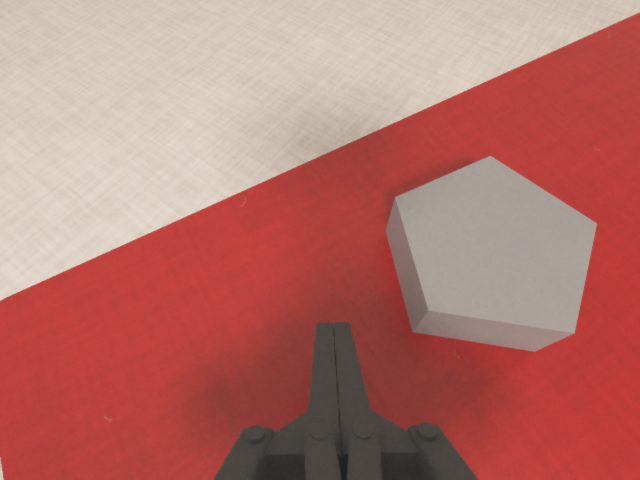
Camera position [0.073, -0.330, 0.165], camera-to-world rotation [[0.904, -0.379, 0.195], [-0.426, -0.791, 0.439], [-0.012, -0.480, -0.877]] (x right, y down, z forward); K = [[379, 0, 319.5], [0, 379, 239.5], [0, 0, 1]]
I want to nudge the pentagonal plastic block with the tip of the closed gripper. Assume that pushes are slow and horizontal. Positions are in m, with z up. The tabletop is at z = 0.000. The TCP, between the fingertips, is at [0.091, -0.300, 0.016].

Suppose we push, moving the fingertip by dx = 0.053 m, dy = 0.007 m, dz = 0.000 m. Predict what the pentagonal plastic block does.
It slides along with almost no turn.

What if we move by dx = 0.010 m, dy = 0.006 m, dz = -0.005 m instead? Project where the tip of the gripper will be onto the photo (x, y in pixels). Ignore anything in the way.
[349, 325]

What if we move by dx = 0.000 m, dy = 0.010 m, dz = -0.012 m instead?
[321, 331]
